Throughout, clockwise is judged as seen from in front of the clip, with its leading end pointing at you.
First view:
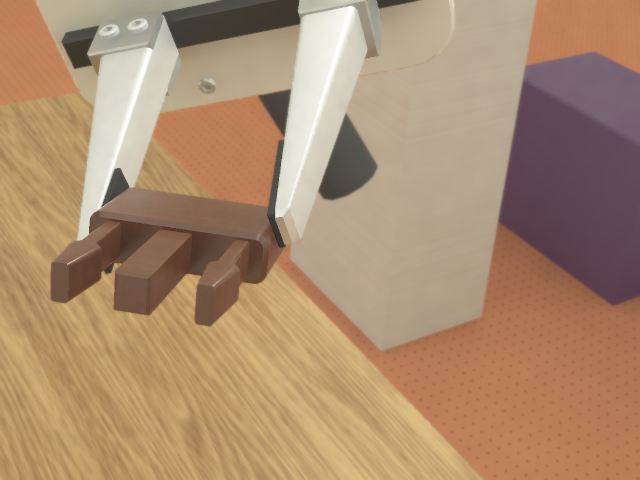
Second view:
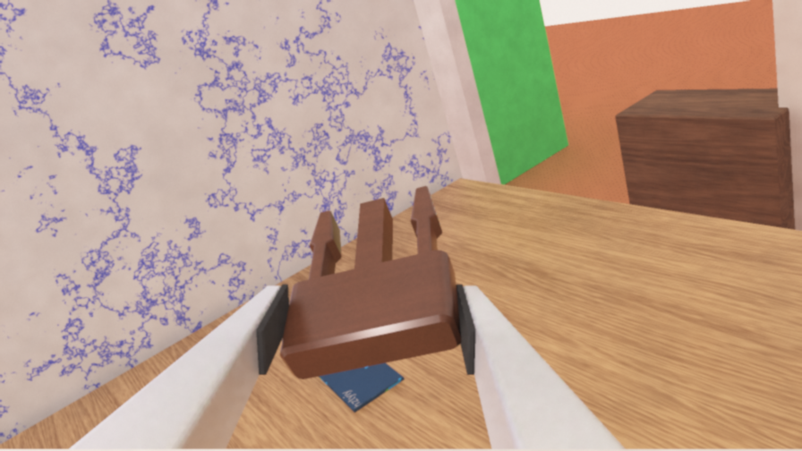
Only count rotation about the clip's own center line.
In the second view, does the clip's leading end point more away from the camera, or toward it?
away
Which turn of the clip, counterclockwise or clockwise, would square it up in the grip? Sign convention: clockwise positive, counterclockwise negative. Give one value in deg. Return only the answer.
-17
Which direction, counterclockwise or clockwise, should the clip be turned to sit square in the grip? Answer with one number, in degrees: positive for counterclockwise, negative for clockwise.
17
